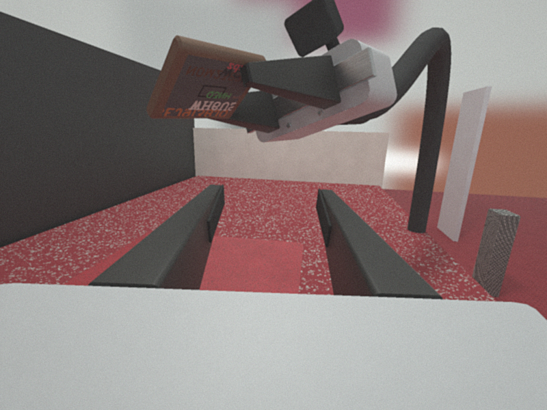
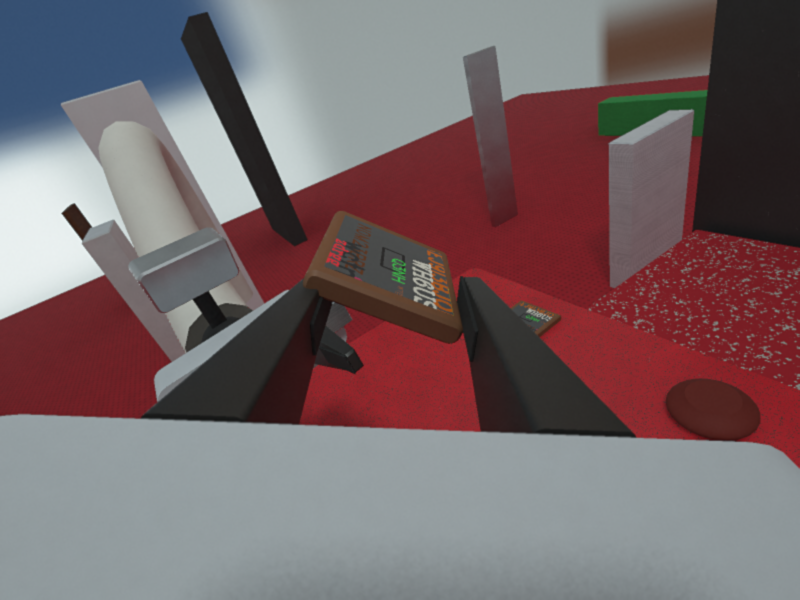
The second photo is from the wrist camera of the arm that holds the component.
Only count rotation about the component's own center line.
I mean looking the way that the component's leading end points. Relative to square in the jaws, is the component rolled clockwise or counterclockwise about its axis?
clockwise
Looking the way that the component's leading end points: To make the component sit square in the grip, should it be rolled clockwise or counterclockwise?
counterclockwise
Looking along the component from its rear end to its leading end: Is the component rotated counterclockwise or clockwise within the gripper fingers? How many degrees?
clockwise, 20.9°
